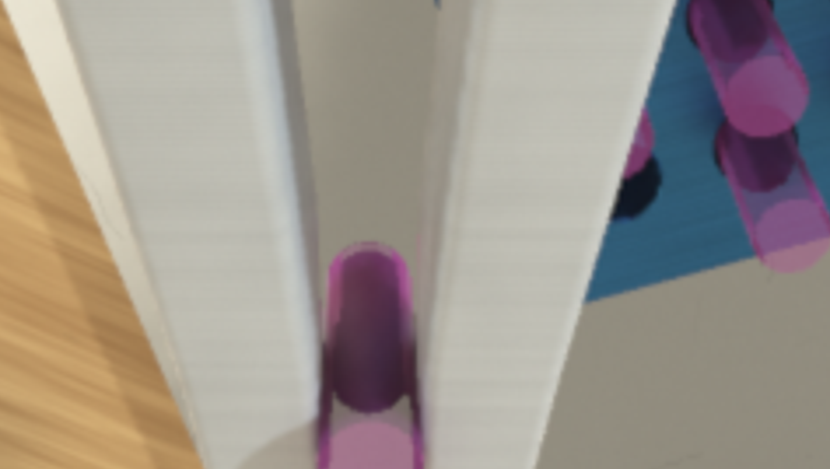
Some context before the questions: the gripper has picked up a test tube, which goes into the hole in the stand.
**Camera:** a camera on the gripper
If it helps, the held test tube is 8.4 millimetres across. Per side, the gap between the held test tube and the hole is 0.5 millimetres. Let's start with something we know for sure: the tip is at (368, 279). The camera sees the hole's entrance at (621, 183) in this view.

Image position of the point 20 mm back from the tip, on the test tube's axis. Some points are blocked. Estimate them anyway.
(369, 353)
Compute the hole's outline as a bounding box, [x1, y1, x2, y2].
[581, 145, 661, 220]
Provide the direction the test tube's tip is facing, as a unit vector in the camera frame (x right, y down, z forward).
[-0.02, -0.49, 0.87]
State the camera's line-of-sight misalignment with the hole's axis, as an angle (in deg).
24
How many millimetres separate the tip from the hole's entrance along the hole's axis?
36 mm
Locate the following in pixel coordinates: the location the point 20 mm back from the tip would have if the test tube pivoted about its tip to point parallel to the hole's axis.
(367, 377)
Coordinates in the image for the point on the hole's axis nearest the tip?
(658, 326)
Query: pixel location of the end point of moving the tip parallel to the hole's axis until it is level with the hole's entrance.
(370, 139)
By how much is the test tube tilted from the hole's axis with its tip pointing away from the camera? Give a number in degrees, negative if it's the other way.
7
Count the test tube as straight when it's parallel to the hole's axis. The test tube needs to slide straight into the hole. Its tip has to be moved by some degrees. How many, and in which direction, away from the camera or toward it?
7 degrees, toward the camera.
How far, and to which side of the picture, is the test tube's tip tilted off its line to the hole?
2° to the left
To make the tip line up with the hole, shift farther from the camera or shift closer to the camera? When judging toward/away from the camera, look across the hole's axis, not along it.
Farther
